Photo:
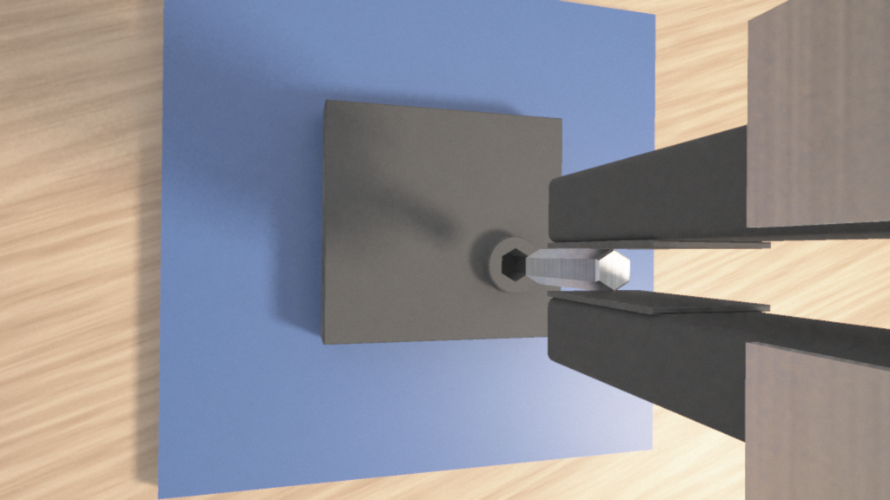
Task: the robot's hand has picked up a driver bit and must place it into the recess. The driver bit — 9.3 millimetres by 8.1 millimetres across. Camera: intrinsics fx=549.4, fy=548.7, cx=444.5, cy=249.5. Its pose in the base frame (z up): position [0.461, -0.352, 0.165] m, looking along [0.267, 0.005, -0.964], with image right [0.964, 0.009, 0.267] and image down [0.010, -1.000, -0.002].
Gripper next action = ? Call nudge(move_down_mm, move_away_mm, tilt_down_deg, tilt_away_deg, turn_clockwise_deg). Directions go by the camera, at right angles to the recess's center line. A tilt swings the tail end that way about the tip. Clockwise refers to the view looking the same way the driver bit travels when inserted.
nudge(-0.1, -0.1, 0, 0, 0)
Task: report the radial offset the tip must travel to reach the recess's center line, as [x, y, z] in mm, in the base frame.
[-0.1, 0.1, 0.0]
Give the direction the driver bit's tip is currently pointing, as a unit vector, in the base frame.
[0.00, 0.00, -1.00]
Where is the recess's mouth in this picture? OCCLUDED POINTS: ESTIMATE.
(515, 264)
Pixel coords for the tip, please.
(538, 266)
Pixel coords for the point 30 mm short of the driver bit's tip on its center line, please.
(598, 269)
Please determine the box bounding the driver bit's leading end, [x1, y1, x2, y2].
[526, 252, 550, 280]
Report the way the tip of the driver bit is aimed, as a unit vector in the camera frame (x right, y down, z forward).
[-0.26, 0.01, 0.96]
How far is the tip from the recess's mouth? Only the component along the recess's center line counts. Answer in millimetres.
16.0 mm
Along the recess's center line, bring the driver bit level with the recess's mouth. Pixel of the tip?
(515, 265)
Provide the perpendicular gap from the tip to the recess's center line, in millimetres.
0.1 mm
